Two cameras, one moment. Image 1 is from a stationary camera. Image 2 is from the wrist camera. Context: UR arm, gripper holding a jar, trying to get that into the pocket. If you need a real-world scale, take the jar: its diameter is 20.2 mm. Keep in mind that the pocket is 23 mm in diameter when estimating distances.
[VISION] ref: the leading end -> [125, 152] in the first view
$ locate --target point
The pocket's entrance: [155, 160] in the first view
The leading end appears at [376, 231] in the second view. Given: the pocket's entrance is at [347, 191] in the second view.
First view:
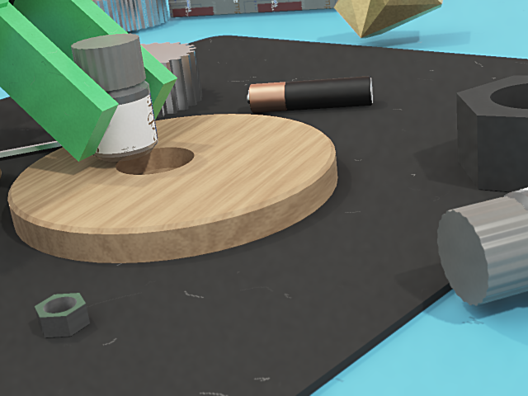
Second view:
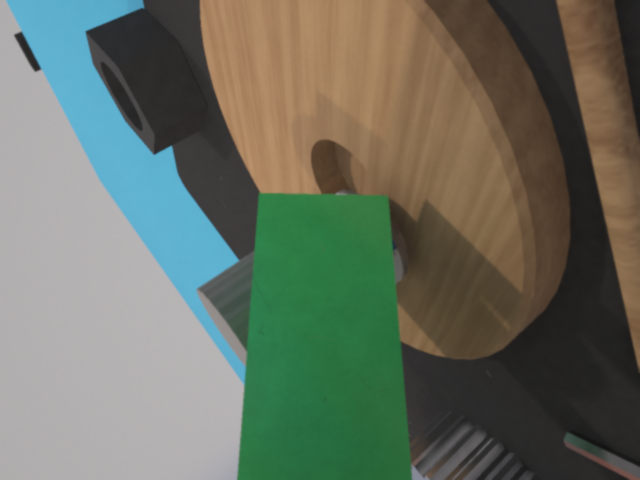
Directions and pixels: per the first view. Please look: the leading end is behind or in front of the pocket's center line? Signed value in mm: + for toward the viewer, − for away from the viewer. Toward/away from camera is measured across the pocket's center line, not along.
-6.7
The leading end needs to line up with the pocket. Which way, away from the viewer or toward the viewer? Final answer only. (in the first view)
toward
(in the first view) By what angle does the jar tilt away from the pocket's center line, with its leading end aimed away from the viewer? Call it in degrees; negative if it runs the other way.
0
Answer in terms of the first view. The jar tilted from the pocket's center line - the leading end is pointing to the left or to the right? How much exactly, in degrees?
0 degrees
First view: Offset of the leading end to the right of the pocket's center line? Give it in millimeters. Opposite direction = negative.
-8.1
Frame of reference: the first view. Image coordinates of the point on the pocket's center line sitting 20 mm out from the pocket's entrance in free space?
[143, 93]
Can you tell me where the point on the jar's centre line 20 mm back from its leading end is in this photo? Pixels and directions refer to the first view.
[113, 86]
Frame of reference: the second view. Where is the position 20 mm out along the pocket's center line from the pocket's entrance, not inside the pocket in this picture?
[265, 246]
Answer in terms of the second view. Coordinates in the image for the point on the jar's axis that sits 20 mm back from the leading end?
[292, 291]
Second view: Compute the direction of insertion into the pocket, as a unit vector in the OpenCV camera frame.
[0.77, -0.53, 0.34]
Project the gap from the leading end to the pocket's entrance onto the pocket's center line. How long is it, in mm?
1.8 mm
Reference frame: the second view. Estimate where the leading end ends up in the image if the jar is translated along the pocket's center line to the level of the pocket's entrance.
[383, 226]
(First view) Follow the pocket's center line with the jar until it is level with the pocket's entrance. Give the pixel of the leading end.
[126, 158]
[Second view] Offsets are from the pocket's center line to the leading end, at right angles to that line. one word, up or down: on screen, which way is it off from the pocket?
down
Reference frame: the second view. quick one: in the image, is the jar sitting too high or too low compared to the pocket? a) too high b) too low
b
